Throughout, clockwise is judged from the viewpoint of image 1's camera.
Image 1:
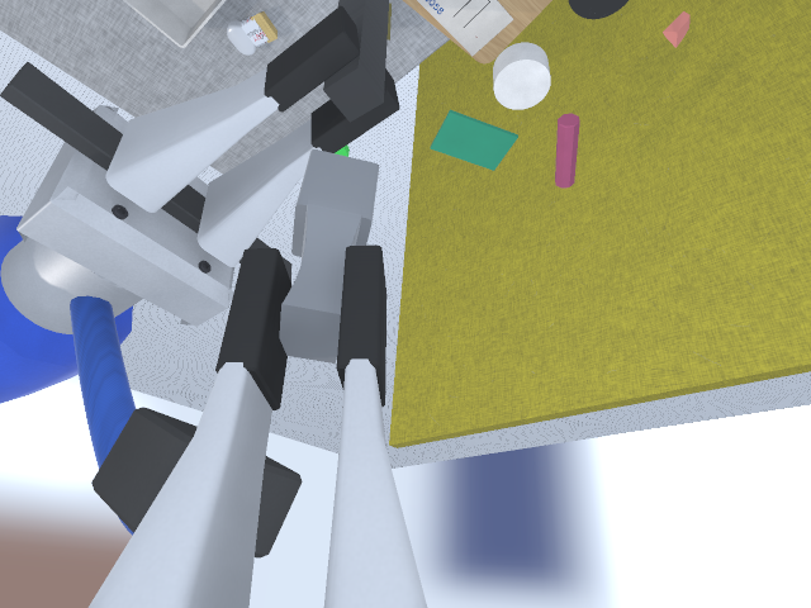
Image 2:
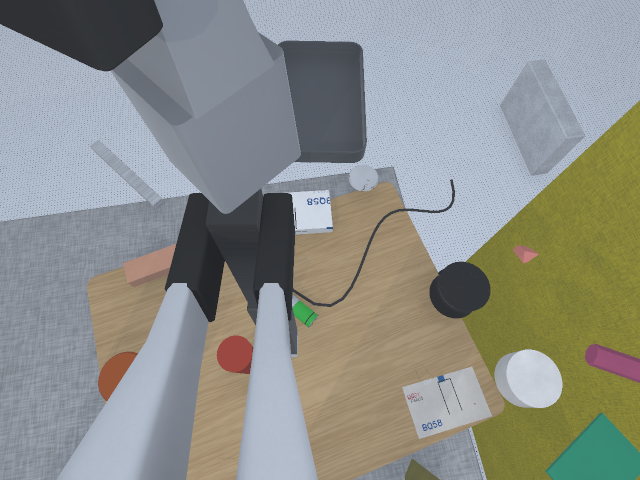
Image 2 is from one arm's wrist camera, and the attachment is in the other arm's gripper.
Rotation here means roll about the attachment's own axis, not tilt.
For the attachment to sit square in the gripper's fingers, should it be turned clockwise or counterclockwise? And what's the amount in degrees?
Counterclockwise, 15°

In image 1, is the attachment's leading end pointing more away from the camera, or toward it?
Away
